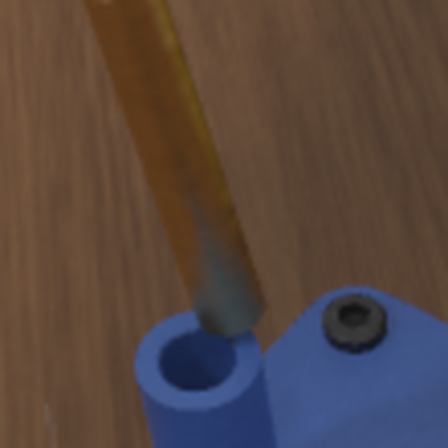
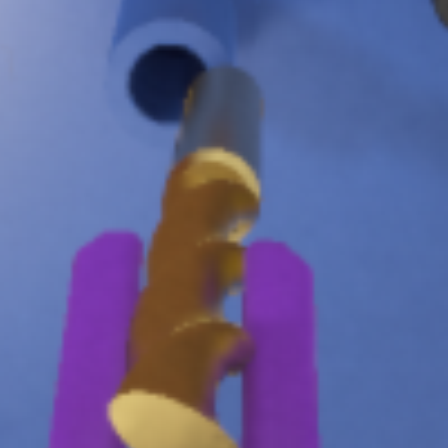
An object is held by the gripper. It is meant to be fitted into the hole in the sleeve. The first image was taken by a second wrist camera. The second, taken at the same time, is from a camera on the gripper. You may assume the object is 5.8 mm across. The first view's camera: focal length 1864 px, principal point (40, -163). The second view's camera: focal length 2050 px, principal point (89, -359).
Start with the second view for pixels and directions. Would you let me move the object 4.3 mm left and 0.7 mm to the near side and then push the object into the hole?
Not yet. Tilt the object's rear end 7 degrees to the far side, pivoting on its leading end. Then make that move, and guide it straight in.
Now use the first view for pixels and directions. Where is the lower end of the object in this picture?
(232, 314)
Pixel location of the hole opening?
(197, 358)
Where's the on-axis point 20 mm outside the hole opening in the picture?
(159, 177)
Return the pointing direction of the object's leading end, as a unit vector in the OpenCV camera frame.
[0.29, 0.83, 0.47]
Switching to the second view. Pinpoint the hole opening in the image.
(169, 84)
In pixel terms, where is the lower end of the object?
(225, 102)
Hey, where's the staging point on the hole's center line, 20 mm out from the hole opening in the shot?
(161, 167)
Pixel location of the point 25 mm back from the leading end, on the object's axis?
(216, 166)
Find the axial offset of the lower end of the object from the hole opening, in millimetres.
1.4
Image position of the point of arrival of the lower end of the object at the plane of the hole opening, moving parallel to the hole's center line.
(225, 97)
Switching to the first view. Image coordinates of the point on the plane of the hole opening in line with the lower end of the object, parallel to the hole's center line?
(234, 326)
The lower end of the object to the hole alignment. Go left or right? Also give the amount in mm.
3.5 mm left
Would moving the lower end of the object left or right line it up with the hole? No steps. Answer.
Left
